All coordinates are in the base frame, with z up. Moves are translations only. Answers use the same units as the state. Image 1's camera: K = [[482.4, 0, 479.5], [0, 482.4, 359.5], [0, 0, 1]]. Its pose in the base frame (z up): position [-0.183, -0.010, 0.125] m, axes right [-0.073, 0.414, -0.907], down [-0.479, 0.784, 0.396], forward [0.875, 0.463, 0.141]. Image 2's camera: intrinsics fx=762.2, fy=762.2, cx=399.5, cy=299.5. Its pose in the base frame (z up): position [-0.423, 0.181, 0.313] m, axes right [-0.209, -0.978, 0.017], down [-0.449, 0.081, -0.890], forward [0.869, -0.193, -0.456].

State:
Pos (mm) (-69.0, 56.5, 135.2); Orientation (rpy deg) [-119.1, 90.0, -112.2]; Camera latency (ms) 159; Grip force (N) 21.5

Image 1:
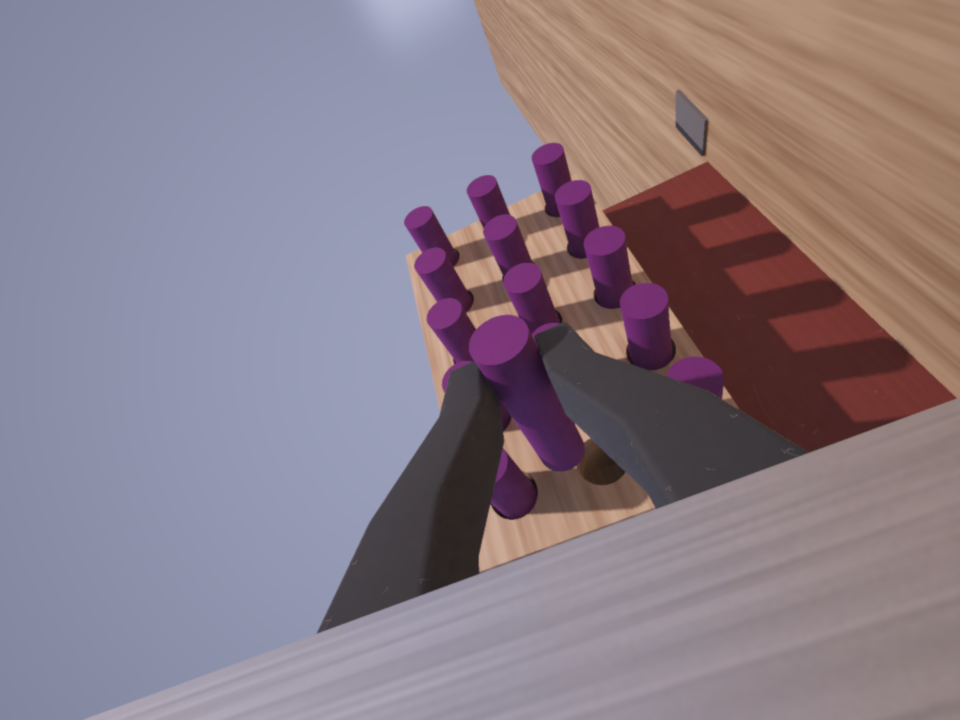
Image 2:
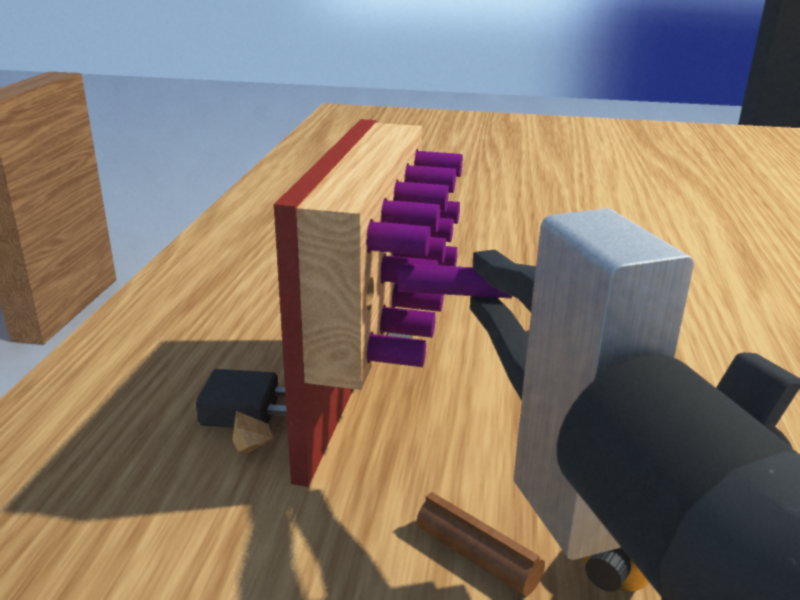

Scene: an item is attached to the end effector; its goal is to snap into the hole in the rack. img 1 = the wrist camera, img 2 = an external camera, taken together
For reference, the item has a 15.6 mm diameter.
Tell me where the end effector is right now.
(-69.0, 56.5, 135.2)
